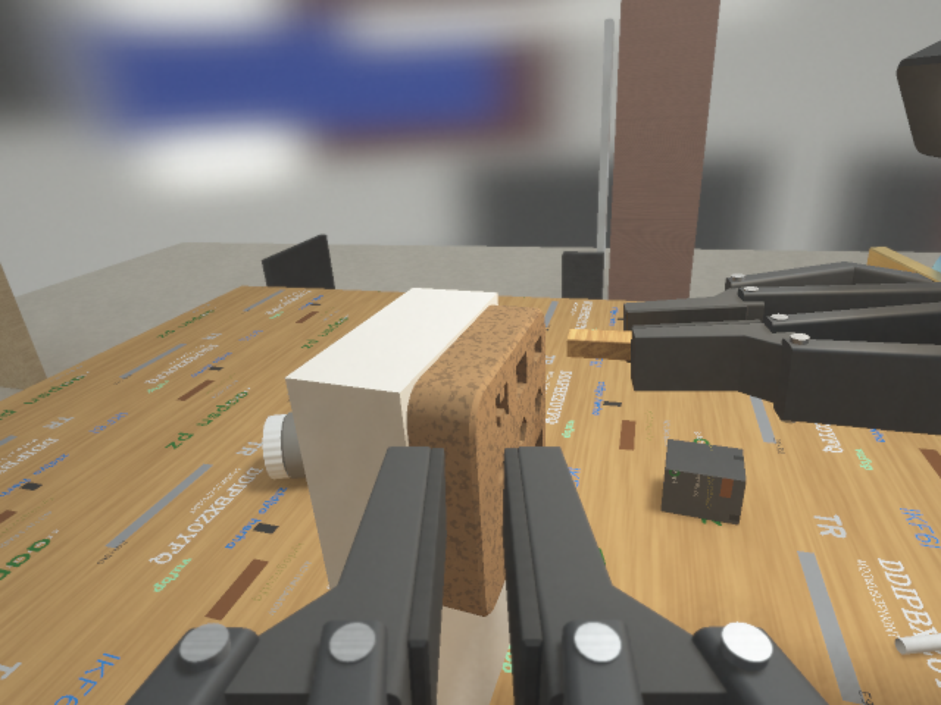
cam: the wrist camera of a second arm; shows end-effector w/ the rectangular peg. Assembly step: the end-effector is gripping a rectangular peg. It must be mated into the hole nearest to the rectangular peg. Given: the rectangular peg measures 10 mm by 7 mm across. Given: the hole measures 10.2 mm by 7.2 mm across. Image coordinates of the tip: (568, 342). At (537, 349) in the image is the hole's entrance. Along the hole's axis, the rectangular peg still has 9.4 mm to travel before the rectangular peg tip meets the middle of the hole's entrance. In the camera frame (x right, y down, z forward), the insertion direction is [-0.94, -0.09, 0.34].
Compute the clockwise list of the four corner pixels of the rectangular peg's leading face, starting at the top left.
(570, 327), (570, 345), (566, 357), (567, 339)

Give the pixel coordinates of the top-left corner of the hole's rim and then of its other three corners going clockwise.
(541, 333), (541, 352), (534, 364), (534, 345)

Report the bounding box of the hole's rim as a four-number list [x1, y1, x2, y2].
[534, 333, 541, 364]

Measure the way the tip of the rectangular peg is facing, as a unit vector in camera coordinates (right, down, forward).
[-0.96, -0.06, 0.26]

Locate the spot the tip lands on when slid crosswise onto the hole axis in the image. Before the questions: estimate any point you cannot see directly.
(565, 351)

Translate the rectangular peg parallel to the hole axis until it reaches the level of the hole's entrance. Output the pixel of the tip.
(542, 340)

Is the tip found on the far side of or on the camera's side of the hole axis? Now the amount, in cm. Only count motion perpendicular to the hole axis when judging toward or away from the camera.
Hard to tell from this view: probably between 0.20 cm to the far side and 1.20 cm to the far side. A closer look or another angle would help.

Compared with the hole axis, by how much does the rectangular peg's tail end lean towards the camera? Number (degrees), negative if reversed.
-4

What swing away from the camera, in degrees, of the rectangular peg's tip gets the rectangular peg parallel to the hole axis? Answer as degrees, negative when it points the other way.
4

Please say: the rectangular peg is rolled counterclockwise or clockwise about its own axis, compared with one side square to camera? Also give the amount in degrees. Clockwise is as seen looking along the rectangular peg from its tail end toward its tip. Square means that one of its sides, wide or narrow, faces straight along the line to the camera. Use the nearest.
counterclockwise, 24 deg
